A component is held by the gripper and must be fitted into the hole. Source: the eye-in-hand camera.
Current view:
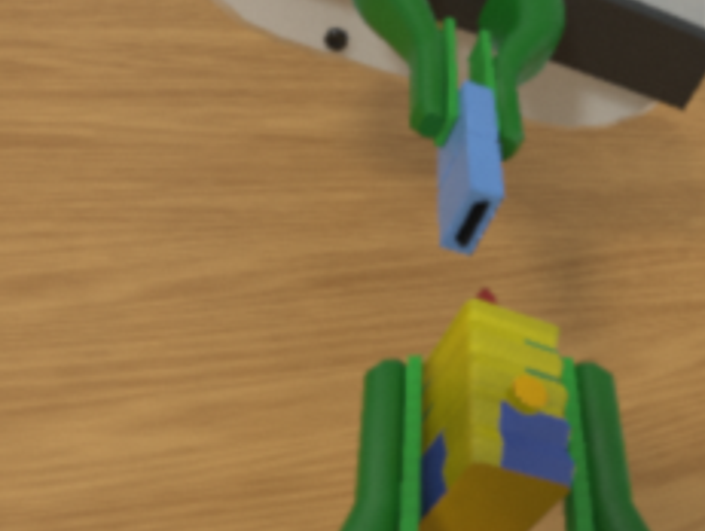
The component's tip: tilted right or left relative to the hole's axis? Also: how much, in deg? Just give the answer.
right, 1 deg
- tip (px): [477, 297]
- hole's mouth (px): [471, 223]
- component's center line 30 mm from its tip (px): [484, 512]
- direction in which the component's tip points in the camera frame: [0.01, -0.62, 0.78]
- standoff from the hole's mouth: 12.4 mm
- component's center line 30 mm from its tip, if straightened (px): [489, 512]
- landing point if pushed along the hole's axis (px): [473, 230]
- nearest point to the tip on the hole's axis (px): [475, 290]
